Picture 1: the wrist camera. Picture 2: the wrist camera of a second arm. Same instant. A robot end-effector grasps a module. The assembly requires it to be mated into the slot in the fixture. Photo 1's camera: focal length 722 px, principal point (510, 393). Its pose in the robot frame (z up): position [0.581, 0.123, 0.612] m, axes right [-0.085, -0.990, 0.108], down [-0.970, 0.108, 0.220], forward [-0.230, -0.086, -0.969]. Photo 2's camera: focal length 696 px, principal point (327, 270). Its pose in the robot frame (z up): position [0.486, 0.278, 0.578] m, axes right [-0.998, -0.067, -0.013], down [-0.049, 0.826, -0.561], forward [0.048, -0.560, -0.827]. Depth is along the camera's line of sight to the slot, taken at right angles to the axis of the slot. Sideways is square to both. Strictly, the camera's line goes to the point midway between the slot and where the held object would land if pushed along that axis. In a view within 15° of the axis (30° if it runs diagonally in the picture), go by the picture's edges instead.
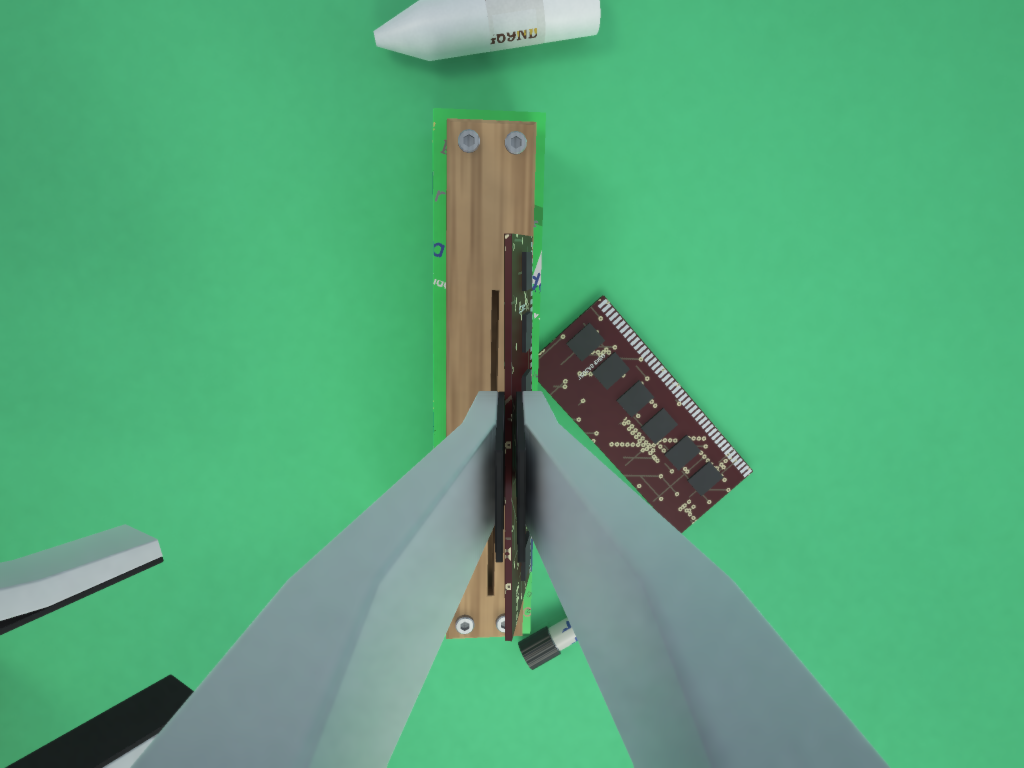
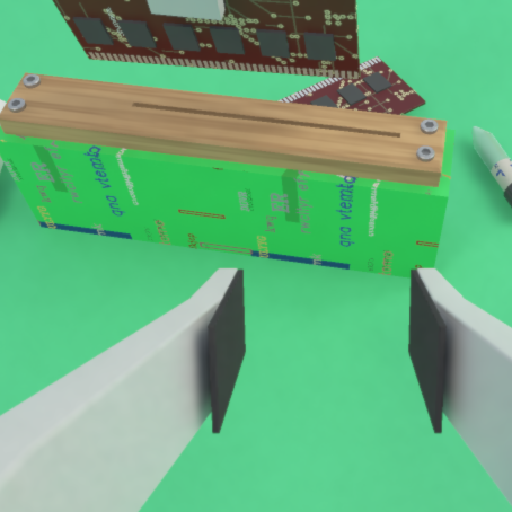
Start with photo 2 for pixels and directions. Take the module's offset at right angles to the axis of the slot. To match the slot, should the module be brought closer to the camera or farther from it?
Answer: Closer

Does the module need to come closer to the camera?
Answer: Yes.

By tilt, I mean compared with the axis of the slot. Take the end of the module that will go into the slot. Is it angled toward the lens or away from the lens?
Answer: Away from the lens

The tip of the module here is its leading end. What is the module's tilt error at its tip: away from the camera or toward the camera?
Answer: The tip is off by 13° away from the camera.

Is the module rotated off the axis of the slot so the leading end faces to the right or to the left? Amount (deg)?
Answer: 6 degrees right

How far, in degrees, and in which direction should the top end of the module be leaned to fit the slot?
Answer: 6° to the right

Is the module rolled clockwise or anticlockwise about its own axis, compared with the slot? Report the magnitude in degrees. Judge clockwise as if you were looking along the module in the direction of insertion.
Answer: 1 degree anticlockwise

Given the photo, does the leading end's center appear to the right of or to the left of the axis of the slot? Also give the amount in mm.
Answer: 11.0 mm left
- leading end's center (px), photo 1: (528, 410)
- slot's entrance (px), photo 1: (493, 450)
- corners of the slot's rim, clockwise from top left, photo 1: (492, 297), (499, 297), (493, 589), (487, 589)
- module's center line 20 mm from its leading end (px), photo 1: (518, 429)
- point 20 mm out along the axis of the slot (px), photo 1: (499, 473)
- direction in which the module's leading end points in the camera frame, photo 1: [0.14, -0.19, 0.97]
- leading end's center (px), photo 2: (221, 67)
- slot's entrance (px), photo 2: (263, 119)
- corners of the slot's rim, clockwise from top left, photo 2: (139, 102), (395, 132), (394, 136), (137, 106)
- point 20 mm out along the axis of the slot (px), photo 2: (258, 70)
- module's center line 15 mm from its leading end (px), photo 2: (211, 36)
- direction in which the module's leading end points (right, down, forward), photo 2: [0.07, 0.34, 0.94]
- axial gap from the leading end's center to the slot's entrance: 12.5 mm
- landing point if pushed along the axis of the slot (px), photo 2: (227, 97)
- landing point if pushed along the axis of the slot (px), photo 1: (522, 399)
